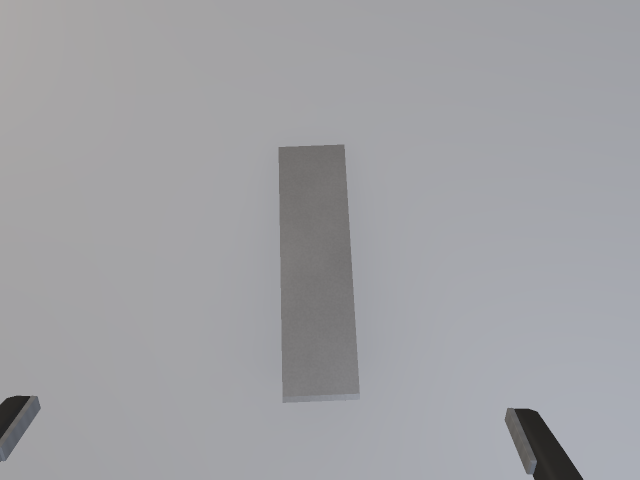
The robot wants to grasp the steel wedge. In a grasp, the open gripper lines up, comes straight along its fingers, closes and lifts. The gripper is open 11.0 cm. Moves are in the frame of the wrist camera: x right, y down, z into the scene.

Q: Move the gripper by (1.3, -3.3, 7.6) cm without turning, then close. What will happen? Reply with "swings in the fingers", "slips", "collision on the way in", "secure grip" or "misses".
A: secure grip

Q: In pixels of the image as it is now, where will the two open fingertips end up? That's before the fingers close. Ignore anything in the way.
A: (180, 253) and (469, 261)

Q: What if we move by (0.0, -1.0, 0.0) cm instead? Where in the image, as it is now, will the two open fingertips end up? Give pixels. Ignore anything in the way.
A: (39, 360) and (505, 372)

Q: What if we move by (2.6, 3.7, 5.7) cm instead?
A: (202, 457) and (520, 465)

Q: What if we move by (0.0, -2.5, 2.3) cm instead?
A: (84, 286) and (476, 296)

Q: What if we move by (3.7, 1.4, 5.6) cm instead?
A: (235, 391) and (556, 399)

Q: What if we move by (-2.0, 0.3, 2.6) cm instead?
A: (18, 385) and (404, 395)

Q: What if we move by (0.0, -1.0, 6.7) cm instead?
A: (138, 318) and (440, 326)
